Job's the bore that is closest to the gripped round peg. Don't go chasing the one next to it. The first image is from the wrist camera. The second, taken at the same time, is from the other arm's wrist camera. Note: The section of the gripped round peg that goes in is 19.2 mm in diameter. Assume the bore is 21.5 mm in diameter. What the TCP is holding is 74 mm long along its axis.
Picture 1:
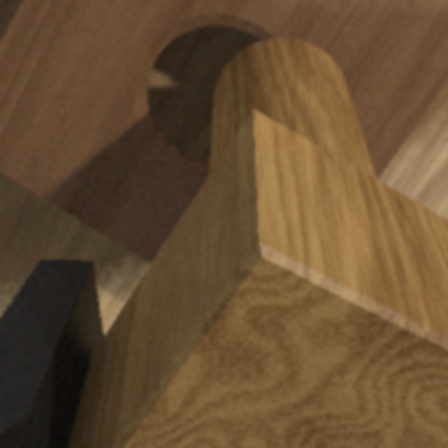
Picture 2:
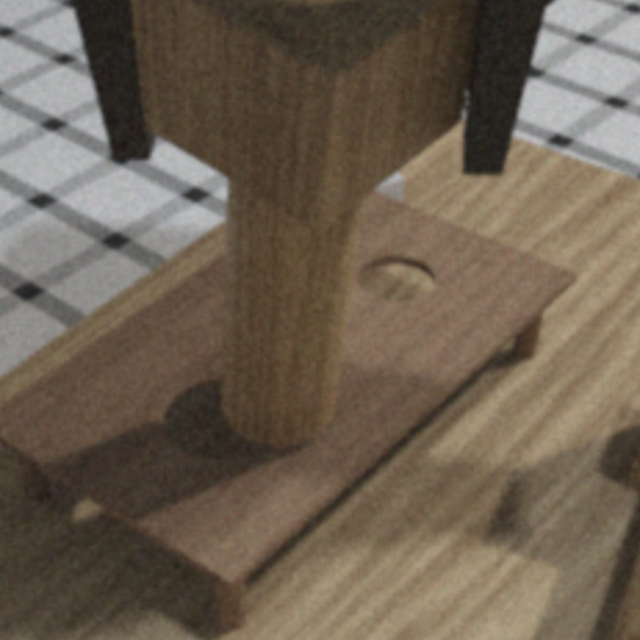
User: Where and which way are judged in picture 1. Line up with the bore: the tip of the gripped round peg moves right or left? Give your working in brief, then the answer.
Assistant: Tip at (281,101), bore at (216,99)
Gap along the axis ≈ 2.7 mm
Pushed straight in, it lands at (282,97)
Its miss has a component of 62.0 px right
Scale that way ≈ 6.85 px/mm
Offset = 62.0 / 6.85 = 9.1 mm
So: Left

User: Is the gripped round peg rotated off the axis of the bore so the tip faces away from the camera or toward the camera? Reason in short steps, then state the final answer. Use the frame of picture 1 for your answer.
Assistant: Tip at (281,101)
50 mm back along its center line: (306,303)
If it were straight, that would be at (258,246)
The difference has a component of 44.3 px away from the camera
At about 9.9 px/mm, that's 44.3 / 9.9 = 4.5 mm
Its back end leans asin(4.5 / 50) = 5° that way, so its tip points toward the camera
So: Toward

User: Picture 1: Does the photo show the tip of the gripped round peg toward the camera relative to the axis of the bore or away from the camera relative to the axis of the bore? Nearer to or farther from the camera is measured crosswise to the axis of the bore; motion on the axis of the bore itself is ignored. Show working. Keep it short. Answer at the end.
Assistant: Picture 1: tip at (281,101), bore at (216,99)
Picture 2: tip at (277,404), bore at (223,413)
Let g be the gap along the axis, d the offset away from picture 1's camera, and s the offset to the right in picture 1
s ≈ 9.1 mm
In picture 1 it looks -3.3 mm out along the axis: 0.28 g + 0.95 d - 0.12 s = -3.3
In picture 2 it looks 1.1 mm out along the axis: 0.76 g - 0.57 d - 0.3 s = 1.1
Solving: g = 2.7 mm, d = -3.1 mm
So: Toward

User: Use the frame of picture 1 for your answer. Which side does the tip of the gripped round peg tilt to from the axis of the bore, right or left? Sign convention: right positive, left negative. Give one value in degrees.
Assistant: -7
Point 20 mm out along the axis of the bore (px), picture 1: (199,140)
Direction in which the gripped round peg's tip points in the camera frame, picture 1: [-0.08, -0.43, 0.90]
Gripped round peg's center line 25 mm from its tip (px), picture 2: (287,291)
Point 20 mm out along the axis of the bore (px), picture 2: (216,317)
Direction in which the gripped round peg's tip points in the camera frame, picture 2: [-0.05, 0.53, 0.85]
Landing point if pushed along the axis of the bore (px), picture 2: (277,415)

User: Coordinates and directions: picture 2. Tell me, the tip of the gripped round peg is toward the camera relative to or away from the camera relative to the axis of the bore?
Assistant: Toward

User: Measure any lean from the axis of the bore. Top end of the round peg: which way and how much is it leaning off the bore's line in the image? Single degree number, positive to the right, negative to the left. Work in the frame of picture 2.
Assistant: 4°
